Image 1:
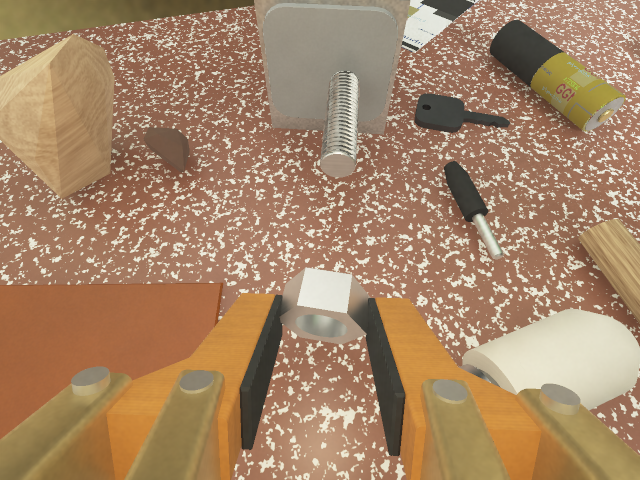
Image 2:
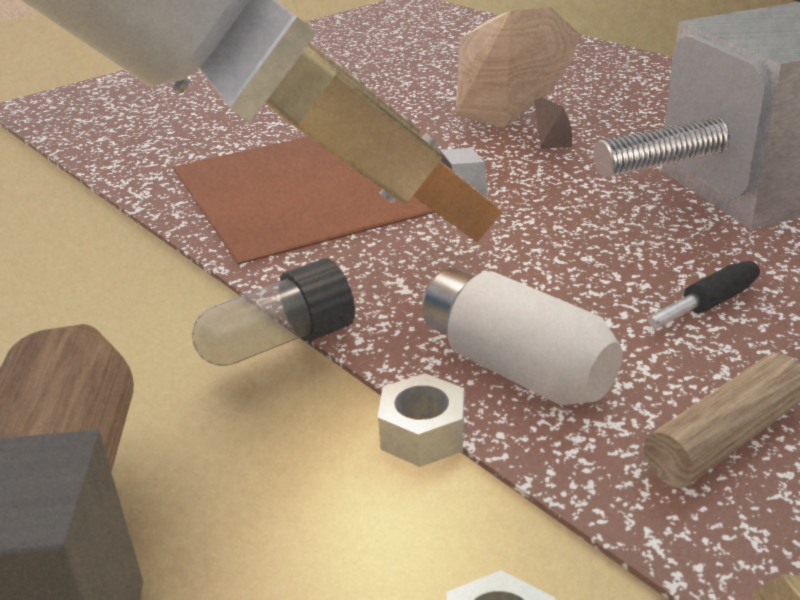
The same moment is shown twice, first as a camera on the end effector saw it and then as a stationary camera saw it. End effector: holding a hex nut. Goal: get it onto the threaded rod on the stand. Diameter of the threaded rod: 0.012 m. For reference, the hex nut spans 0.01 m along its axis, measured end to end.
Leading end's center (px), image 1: (327, 289)
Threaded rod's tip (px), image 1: (337, 166)
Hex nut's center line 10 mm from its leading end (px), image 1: (321, 325)
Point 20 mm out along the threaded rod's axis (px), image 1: (333, 217)
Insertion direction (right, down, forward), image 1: [0.09, -0.85, 0.52]
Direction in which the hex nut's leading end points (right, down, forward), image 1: [0.17, -0.79, 0.59]
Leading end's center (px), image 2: (475, 184)
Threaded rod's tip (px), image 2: (602, 158)
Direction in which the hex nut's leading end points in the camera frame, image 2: [0.96, -0.10, 0.25]
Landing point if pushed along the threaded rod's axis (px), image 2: (602, 159)
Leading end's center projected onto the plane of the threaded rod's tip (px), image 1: (337, 166)
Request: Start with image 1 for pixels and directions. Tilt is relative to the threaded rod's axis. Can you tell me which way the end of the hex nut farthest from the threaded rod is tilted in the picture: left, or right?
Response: Left
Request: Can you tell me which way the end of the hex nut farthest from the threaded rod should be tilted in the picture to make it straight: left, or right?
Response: Right
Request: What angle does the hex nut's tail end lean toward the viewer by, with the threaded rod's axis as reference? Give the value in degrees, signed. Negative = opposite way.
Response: +5.3
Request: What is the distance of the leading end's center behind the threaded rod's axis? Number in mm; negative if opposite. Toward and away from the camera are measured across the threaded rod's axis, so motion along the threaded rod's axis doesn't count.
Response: +0.1
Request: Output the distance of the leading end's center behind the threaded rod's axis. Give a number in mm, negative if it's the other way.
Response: +0.1
